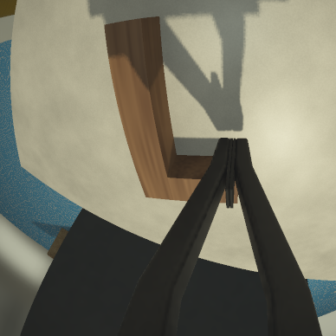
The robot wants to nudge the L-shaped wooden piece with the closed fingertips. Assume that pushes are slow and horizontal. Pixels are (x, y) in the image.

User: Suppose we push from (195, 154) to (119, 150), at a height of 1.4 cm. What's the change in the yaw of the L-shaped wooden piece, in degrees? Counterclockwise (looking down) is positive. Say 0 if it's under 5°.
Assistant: -32
